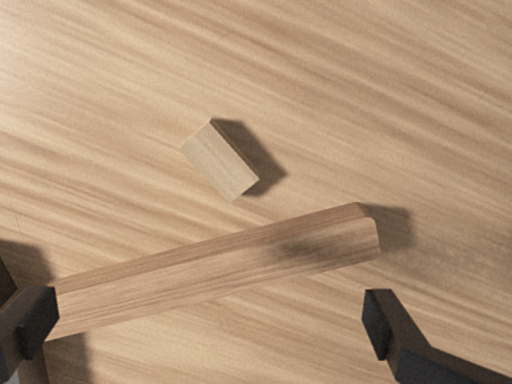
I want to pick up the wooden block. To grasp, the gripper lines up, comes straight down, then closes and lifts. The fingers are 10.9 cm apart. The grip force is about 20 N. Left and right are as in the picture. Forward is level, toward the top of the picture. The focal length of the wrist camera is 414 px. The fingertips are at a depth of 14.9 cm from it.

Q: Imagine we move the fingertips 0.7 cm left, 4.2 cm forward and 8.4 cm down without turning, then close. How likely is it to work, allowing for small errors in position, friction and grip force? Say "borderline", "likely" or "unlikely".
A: borderline

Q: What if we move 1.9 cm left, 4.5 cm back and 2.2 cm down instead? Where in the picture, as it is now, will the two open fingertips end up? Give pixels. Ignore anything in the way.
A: (50, 360) and (297, 361)

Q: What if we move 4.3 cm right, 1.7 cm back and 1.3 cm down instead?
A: (186, 315) and (453, 316)

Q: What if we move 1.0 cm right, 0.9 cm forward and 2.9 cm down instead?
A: (109, 242) and (369, 245)

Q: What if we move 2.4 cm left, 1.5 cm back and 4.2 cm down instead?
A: (48, 277) and (284, 279)

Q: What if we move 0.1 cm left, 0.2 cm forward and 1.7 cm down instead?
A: (72, 272) and (348, 274)

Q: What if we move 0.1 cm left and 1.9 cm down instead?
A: (74, 273) and (346, 276)

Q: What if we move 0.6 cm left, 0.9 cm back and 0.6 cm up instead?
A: (37, 334) and (348, 335)
